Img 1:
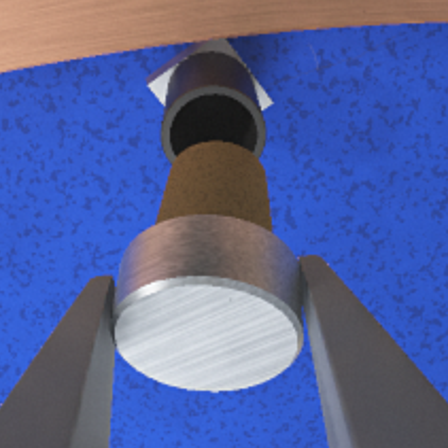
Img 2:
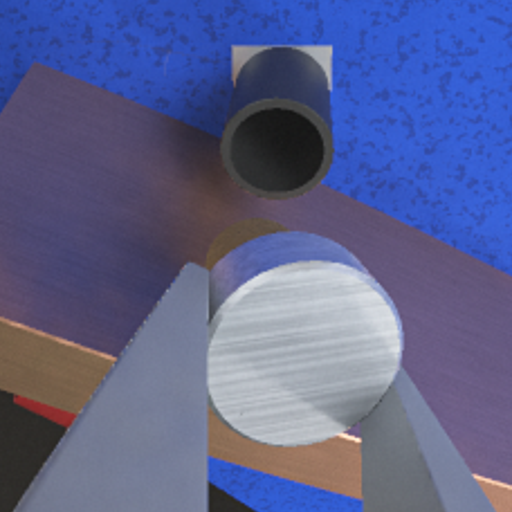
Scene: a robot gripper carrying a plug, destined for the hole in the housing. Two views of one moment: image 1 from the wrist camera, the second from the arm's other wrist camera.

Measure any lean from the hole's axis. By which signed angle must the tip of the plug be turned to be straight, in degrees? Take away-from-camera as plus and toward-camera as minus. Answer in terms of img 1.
+18°
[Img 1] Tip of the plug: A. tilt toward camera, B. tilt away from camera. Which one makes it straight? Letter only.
B
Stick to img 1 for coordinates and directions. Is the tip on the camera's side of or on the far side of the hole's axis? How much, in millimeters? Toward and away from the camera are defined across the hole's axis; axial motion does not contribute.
camera's side, 5.6 mm
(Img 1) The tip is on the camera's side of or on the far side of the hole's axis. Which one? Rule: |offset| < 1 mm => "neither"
camera's side
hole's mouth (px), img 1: (213, 135)
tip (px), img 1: (217, 179)
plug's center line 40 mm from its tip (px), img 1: (206, 336)
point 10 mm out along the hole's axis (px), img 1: (214, 148)
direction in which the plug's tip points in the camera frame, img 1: [0.03, -0.78, 0.62]
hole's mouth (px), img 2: (276, 151)
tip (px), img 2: (254, 265)
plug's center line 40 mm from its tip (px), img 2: (303, 358)
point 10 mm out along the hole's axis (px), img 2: (275, 169)
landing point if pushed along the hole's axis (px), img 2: (264, 167)
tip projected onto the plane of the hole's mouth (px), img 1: (213, 116)
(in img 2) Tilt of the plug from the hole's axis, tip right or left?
left
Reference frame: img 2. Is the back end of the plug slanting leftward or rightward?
It slants rightward.
